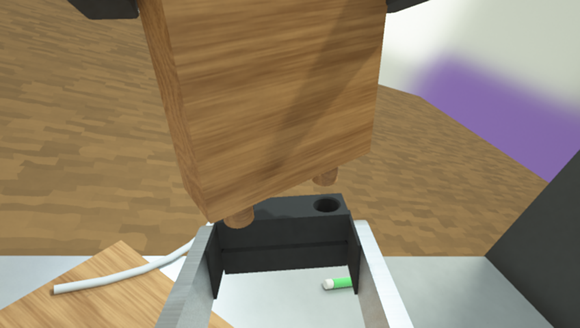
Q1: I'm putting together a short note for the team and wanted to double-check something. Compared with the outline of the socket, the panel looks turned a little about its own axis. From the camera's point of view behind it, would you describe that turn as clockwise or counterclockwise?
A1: Counterclockwise
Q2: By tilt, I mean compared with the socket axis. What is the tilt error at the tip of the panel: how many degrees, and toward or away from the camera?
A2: 7° away from the camera
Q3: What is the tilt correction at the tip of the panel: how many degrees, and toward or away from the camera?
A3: 7° toward the camera
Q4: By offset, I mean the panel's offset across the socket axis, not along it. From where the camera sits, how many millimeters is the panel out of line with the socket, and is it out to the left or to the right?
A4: 0.8 mm, to the right
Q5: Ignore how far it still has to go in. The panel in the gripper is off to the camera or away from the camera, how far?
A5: To the camera, 13.2 mm.
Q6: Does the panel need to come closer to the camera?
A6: No.
